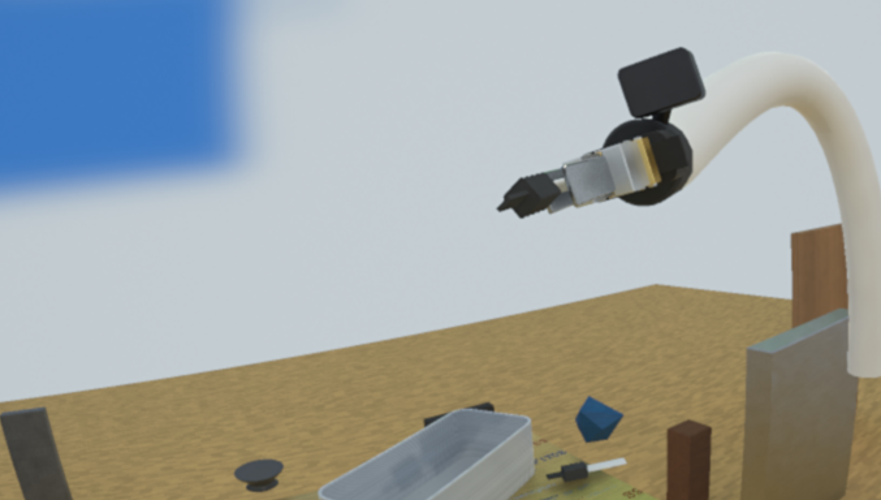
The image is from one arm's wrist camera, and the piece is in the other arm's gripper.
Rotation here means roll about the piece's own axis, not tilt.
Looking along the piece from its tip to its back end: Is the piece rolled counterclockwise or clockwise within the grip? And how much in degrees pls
Counterclockwise, 26°
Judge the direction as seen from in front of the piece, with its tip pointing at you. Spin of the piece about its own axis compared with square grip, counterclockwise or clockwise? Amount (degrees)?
Counterclockwise, 26°
